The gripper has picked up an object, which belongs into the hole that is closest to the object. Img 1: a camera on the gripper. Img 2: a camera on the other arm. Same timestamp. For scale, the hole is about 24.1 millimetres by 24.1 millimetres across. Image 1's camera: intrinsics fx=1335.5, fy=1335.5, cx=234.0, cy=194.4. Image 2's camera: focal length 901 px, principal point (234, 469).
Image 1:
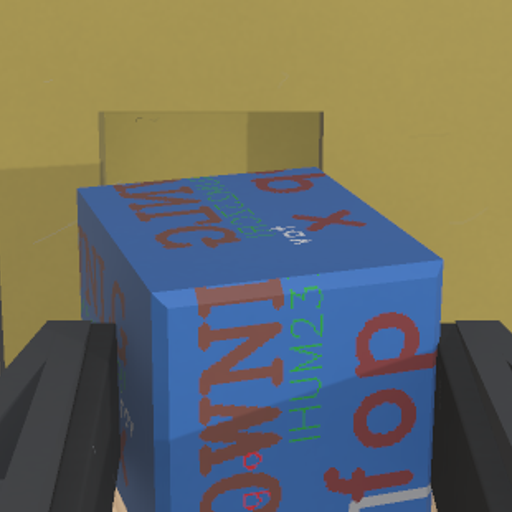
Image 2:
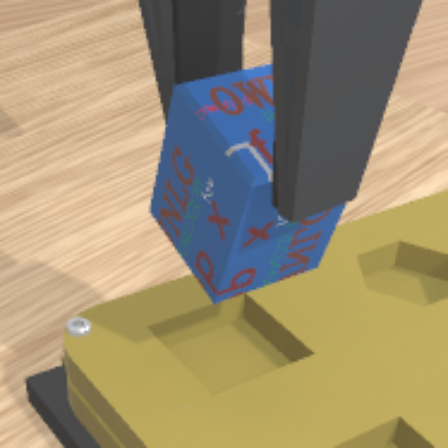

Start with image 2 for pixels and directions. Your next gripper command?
Tilt the object's tail end 10 deg to the left and 14 deg away from the viewer, pivoting on its leading end. Move the object 0.6 mm to the right and 0.7 mm toward the viewer. Then slide it straight in.
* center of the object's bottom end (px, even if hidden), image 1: (197, 290)
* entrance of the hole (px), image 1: (211, 218)
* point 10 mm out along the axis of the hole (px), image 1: (209, 249)
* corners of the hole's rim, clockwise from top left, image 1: (98, 111), (323, 111), (319, 321), (104, 321)
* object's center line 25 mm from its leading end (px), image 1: (287, 401)
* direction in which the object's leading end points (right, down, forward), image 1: [-0.30, -0.28, 0.91]
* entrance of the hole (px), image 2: (229, 340)
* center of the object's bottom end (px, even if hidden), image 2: (232, 243)
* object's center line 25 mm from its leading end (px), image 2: (267, 133)
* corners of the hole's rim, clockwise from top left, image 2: (146, 326), (244, 292), (315, 353), (212, 395)
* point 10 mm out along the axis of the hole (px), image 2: (232, 298)
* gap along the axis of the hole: 21.4 mm
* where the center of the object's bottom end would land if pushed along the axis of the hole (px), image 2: (227, 337)
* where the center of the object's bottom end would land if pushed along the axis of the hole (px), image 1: (202, 219)
